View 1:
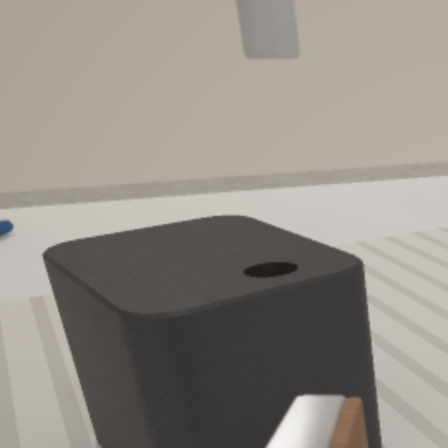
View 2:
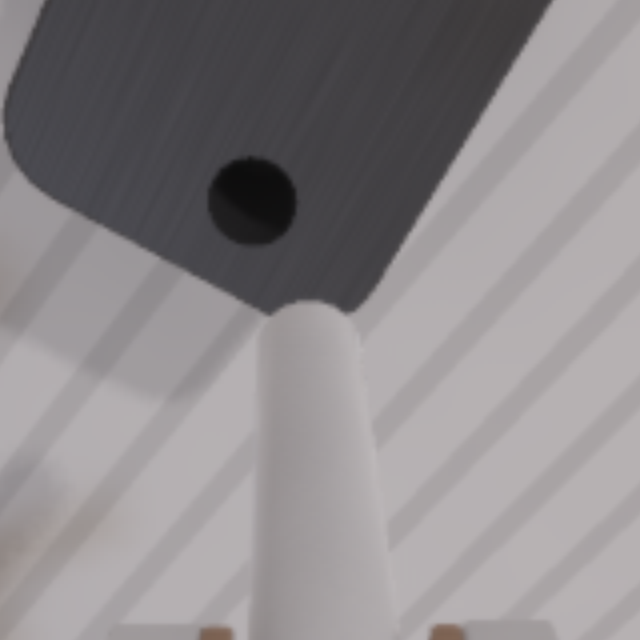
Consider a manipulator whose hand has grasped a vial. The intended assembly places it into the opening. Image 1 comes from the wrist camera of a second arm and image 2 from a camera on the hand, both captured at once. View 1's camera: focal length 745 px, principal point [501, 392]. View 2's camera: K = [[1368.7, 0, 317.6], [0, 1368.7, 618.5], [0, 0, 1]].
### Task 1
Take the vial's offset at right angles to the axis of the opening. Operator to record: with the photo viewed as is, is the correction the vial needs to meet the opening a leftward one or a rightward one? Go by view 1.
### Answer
Leftward
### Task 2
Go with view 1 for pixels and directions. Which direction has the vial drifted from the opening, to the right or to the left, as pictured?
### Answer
It has drifted to the right.
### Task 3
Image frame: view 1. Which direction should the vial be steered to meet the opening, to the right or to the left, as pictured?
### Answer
It should be steered to the left.
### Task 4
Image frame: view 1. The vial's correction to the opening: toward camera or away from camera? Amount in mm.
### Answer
Toward camera, 4.4 mm.
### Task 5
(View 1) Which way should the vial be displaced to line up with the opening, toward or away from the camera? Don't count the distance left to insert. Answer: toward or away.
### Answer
toward
